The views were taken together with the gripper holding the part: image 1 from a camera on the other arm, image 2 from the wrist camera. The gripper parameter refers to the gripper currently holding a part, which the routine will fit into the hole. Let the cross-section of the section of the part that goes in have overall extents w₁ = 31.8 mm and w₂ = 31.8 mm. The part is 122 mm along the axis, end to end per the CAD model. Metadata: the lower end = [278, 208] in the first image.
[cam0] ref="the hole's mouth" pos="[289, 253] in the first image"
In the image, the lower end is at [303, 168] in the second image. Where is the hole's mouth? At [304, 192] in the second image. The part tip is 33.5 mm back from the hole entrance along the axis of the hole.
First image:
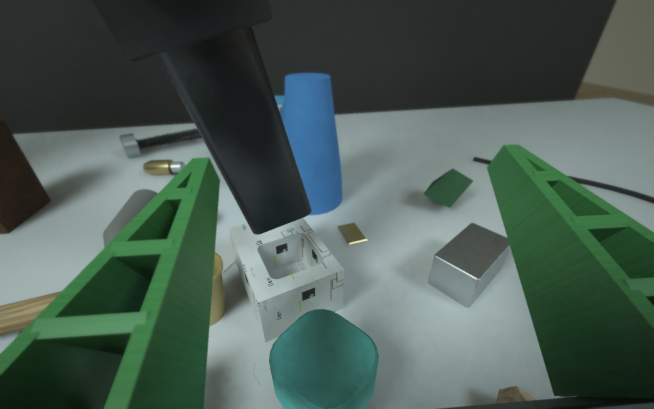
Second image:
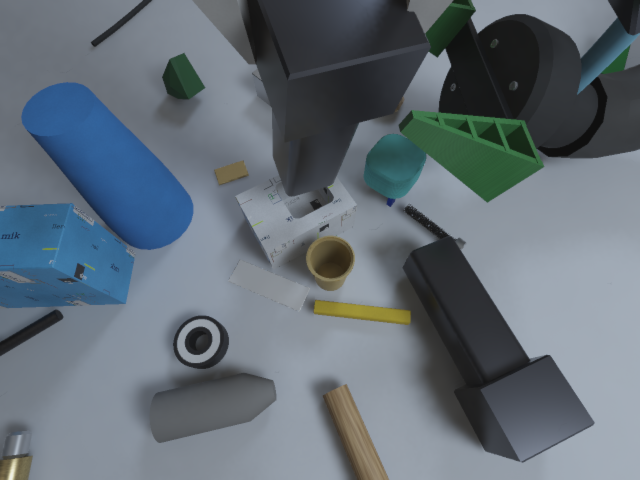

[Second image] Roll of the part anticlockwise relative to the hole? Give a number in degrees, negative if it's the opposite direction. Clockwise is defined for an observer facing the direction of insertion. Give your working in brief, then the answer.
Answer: Across its lower end, its midline runs from [280, 174] to [325, 162]
Matched to the hole, that would run from [282, 178] to [324, 158]
So it's rolled about 10° clockwise
=> -10
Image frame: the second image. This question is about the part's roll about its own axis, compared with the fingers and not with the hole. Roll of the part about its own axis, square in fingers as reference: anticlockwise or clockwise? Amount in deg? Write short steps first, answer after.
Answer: Across its lower end, its midline runs from [280, 174] to [325, 162]
Square in the fingers, that would run from [279, 167] to [327, 169]
So it's rolled about 20° anticlockwise
=> anticlockwise, 20°
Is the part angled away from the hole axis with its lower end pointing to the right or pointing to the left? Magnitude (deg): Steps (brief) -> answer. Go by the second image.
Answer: Lower end at [303, 168]
50 mm back along its center line: [311, 126]
If it were straight, that would be at [297, 108]
The difference has a component of 12.1 px to the right
At about 2.05 px/mm, that's 12.1 / 2.05 = 5.9 mm
Its tail end leans asin(5.9 / 50) = 7° that way, so its lower end points to the left
=> left, 7°
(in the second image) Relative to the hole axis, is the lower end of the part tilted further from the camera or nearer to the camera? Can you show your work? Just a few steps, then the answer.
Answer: If it were straight, the part would be seen about 36° from end-on
It's seen about 24° from end-on
Its tail end leans 36 - 24 = 12° nearer to the camera, so its lower end points further from the camera
=> further
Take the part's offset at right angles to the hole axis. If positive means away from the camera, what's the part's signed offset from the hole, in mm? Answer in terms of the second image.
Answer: -3.5 mm
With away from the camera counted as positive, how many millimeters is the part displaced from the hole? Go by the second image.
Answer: -3.5 mm
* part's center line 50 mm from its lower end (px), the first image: [242, 123]
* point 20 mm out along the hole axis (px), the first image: [287, 227]
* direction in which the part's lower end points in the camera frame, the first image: [0.21, 0.75, 0.63]
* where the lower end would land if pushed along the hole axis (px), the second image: [306, 196]
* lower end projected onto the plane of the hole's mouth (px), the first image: [283, 255]
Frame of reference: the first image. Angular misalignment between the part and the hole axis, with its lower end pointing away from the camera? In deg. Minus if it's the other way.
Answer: 5
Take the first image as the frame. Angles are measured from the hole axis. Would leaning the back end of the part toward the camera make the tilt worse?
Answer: Yes
